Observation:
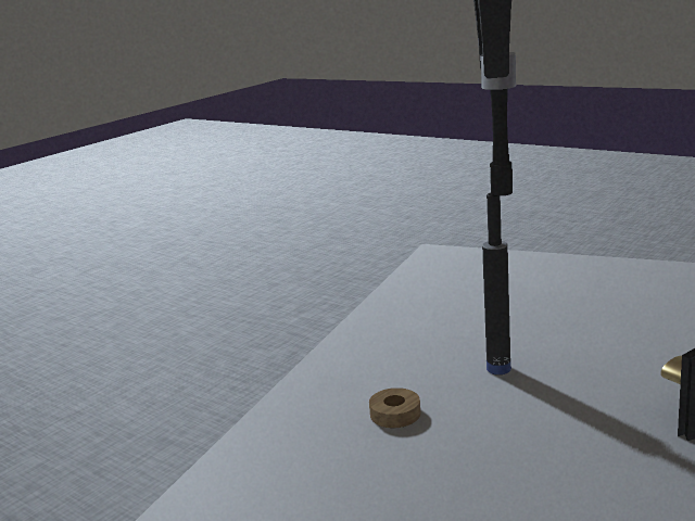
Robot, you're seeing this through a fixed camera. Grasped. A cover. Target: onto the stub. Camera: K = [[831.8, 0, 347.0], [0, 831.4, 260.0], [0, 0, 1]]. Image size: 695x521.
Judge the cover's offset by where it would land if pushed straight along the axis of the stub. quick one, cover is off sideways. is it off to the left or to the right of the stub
to the right
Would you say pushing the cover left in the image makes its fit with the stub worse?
No
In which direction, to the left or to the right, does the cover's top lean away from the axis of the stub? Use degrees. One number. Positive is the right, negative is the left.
0
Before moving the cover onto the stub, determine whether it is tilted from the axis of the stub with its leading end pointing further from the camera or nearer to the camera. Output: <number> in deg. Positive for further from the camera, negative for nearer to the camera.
0
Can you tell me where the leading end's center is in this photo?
(501, 193)
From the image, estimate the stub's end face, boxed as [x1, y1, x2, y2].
[487, 192, 499, 195]
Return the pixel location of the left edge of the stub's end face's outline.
(487, 194)
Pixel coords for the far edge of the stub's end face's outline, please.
(493, 192)
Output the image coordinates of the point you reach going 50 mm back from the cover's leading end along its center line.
(499, 103)
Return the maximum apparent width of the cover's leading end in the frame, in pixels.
22 px
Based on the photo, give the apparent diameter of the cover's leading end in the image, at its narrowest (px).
6 px
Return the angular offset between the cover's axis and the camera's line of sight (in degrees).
73°
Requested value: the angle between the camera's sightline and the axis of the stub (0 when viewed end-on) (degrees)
73°
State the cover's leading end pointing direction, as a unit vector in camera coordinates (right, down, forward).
[0.09, 0.93, 0.35]
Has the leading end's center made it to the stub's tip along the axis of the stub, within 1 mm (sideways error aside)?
Yes
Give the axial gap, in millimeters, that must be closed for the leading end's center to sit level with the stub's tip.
0.1 mm
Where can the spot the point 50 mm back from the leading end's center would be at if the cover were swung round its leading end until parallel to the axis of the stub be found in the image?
(499, 103)
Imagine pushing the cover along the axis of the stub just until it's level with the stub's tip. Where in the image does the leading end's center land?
(501, 193)
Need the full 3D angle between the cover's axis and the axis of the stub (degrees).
0°
